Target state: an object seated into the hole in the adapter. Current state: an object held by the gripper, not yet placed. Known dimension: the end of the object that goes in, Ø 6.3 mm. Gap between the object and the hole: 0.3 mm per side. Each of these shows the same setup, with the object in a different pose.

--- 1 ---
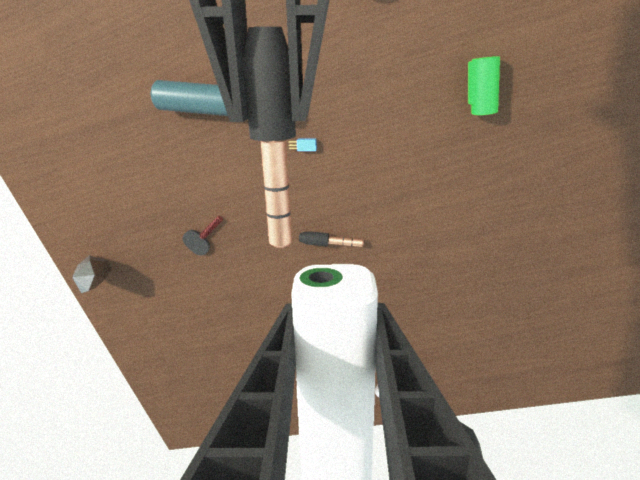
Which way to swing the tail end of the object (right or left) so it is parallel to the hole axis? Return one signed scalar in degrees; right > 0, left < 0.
0
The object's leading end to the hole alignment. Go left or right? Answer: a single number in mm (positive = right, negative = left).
+10.8
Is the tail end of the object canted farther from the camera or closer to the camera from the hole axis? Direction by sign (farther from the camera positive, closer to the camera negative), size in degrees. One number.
-3
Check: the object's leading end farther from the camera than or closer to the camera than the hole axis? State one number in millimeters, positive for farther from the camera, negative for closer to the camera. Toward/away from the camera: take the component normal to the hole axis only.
+4.2
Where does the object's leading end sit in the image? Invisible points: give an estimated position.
[280, 244]
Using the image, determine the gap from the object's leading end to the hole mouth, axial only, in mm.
8.8

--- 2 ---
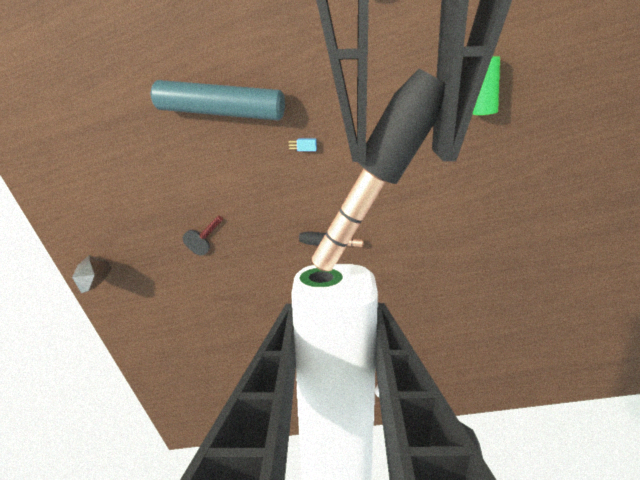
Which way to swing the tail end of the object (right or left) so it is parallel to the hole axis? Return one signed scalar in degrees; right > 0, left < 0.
-29
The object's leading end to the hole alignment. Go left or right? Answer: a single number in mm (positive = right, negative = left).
0.0
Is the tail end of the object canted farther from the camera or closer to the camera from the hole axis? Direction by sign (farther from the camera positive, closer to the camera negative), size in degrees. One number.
-4
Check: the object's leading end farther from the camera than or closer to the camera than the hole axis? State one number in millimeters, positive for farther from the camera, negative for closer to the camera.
-2.2
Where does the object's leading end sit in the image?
[320, 265]
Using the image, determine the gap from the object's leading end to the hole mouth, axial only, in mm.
4.5

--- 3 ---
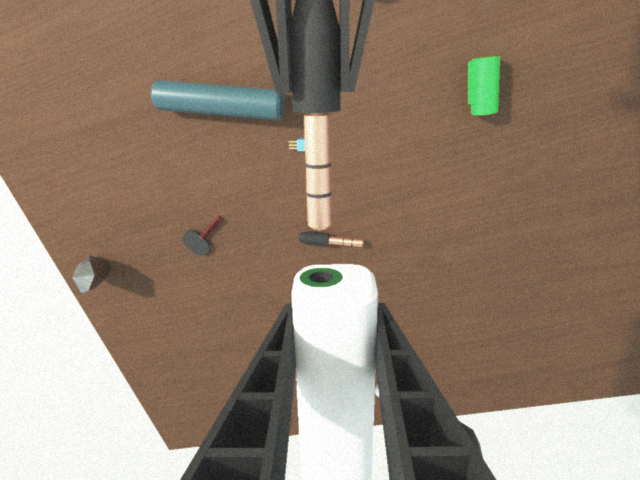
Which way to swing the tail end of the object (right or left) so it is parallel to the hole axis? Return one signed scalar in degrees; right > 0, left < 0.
0
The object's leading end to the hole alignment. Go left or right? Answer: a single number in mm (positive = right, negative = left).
0.0
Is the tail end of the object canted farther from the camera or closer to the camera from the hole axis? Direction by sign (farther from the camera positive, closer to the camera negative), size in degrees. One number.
0
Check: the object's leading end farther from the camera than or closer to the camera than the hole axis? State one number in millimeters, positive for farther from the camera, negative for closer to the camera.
0.0
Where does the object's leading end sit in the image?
[319, 227]
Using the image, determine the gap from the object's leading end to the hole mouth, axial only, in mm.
14.9

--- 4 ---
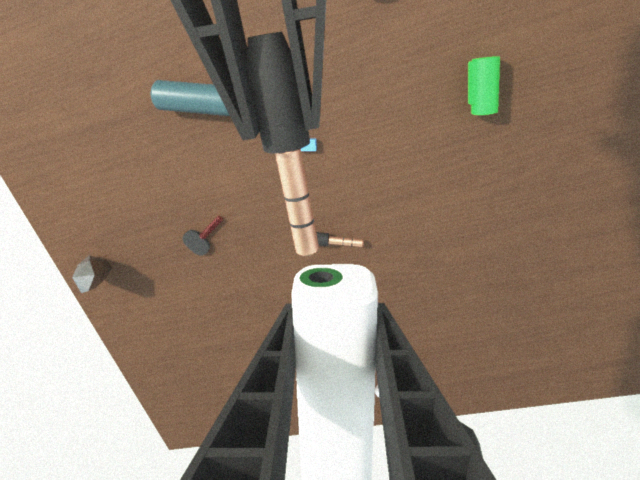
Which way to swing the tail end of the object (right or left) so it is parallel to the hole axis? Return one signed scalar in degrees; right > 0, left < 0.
+8
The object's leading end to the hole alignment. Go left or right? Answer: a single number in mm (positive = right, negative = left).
+3.4
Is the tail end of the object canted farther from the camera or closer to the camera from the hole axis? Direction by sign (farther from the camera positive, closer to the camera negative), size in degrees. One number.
-6
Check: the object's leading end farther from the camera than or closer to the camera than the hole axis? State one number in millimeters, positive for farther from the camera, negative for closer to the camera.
+0.6
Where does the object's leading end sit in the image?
[307, 251]
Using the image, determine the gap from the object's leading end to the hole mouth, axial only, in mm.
7.6

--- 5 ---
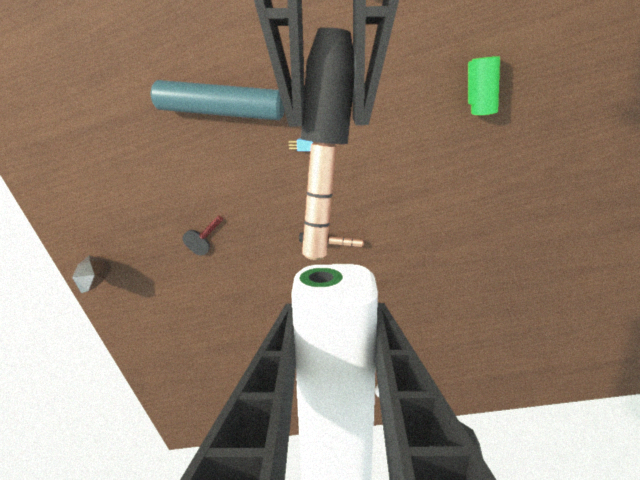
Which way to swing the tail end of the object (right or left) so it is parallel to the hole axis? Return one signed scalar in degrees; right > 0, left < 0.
-6
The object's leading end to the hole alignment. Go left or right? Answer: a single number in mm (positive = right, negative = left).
+1.8
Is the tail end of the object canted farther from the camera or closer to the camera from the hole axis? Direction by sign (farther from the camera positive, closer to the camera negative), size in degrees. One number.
+4
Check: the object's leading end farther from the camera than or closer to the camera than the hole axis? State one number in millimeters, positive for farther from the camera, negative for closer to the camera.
-4.2
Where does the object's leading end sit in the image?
[314, 256]
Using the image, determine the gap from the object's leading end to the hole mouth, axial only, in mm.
8.2

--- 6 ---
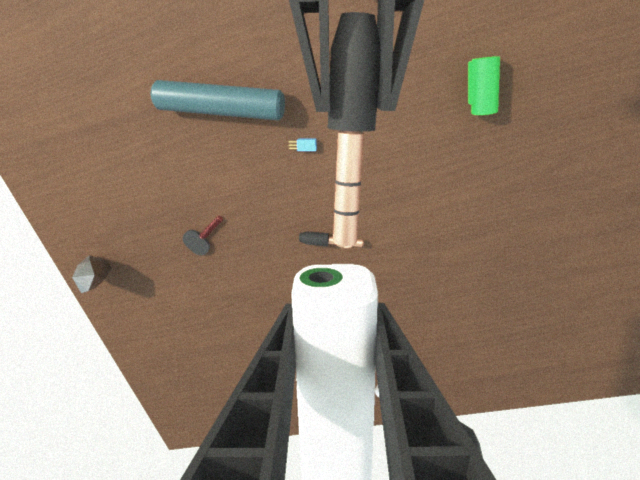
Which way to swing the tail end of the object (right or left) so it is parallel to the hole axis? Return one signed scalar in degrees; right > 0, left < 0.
-3
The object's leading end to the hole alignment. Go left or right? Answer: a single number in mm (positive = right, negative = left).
-6.6
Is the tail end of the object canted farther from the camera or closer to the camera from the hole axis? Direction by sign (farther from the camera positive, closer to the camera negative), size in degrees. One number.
+2
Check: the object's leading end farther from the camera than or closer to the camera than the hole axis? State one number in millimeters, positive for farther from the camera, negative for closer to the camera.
-2.4
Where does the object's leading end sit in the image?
[344, 244]
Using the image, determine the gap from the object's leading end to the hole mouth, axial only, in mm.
10.8

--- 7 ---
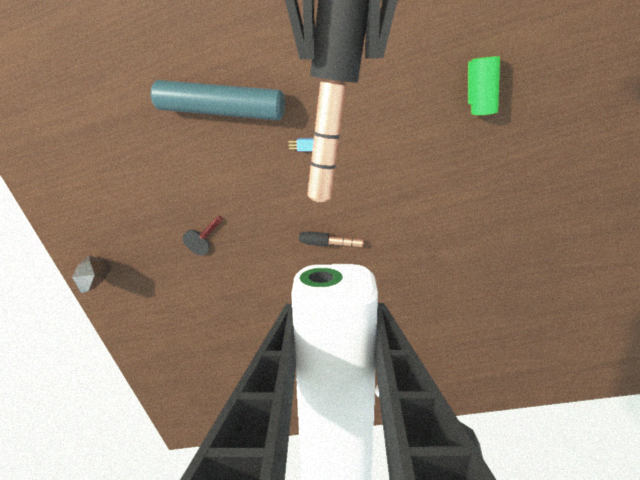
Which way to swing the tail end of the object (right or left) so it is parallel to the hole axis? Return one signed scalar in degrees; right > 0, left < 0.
-8
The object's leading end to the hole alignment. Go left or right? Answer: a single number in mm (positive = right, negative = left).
0.0
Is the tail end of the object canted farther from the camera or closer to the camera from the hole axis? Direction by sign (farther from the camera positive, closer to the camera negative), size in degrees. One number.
-1
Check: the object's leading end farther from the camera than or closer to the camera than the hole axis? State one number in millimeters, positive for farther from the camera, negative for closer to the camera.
+1.5
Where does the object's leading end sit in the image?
[319, 199]
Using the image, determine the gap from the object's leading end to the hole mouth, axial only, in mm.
22.2

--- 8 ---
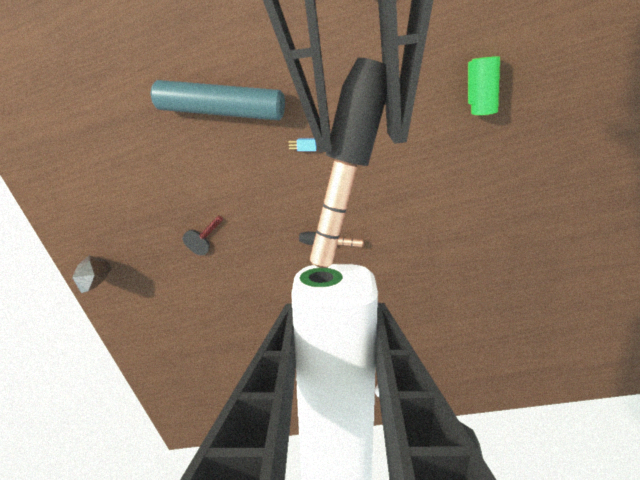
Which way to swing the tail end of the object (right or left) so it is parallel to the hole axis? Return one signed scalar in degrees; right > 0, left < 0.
-15
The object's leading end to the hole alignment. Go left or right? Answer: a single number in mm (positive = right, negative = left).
+0.2
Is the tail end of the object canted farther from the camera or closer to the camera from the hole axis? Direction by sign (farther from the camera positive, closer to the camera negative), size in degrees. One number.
+5
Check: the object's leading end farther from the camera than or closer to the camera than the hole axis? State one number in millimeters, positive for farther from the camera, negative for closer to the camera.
+1.3
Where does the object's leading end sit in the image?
[320, 264]
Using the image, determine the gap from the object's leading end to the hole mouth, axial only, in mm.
3.2
